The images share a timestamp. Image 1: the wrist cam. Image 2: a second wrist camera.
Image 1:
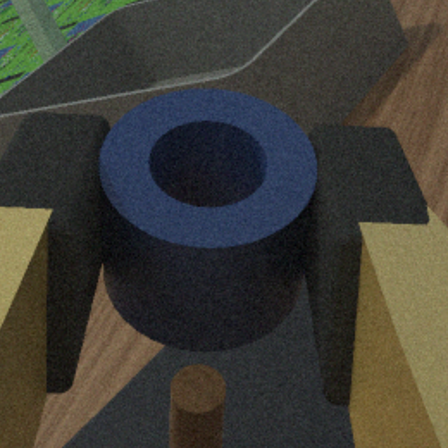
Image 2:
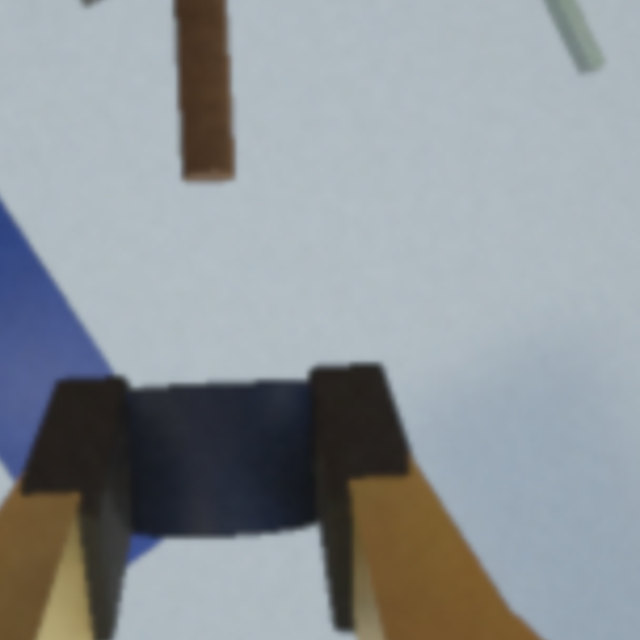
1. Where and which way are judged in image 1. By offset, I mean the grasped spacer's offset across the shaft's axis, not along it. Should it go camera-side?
No.
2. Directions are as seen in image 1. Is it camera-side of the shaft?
Yes.
